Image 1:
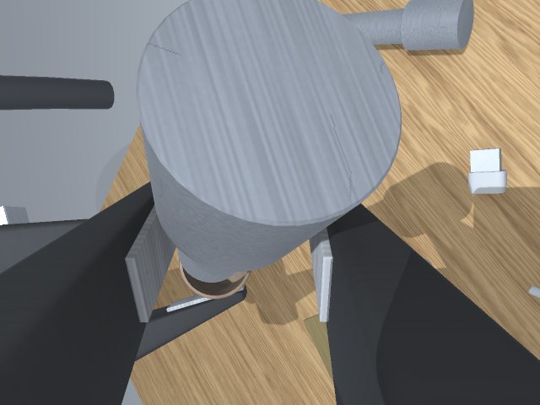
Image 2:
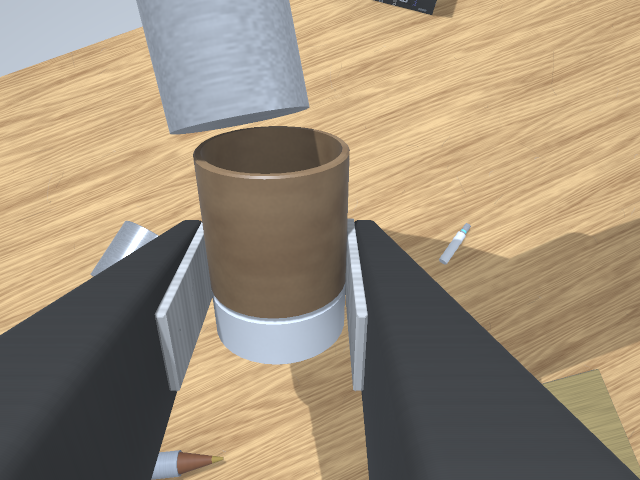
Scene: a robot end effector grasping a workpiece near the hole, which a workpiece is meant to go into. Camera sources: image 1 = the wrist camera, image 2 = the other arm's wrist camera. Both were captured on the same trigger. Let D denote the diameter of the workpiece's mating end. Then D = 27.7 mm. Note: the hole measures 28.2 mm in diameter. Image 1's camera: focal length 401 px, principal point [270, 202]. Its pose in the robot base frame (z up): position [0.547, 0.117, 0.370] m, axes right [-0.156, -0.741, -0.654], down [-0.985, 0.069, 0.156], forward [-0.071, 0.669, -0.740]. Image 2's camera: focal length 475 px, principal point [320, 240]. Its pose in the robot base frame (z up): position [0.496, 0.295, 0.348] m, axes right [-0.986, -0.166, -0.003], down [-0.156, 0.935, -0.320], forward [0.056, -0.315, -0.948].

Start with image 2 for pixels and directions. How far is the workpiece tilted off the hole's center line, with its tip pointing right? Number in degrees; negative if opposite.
8

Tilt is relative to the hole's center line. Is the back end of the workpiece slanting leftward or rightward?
It slants leftward.

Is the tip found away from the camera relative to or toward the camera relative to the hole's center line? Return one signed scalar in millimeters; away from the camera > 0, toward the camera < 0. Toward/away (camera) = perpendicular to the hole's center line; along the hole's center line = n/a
2.1

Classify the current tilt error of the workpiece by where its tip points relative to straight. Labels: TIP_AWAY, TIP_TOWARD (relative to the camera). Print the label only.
TIP_TOWARD

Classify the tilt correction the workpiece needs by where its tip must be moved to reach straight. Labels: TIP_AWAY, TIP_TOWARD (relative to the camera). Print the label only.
TIP_AWAY
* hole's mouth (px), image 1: [215, 262]
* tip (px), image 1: [212, 248]
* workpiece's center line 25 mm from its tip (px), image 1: [217, 235]
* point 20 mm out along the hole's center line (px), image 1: [206, 268]
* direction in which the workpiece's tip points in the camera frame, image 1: [-0.22, 0.30, 0.93]
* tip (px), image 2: [240, 120]
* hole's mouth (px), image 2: [272, 147]
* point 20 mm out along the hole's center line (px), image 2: [266, 40]
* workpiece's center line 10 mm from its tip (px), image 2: [229, 68]
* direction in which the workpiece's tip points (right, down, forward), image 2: [0.19, 0.96, 0.20]
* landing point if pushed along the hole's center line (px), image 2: [243, 145]
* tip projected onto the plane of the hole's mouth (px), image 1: [214, 247]

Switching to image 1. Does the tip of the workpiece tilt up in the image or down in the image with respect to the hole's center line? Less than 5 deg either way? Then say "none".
down

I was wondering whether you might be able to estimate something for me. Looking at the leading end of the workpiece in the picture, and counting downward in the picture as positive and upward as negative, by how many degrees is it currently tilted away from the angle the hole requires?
+15°
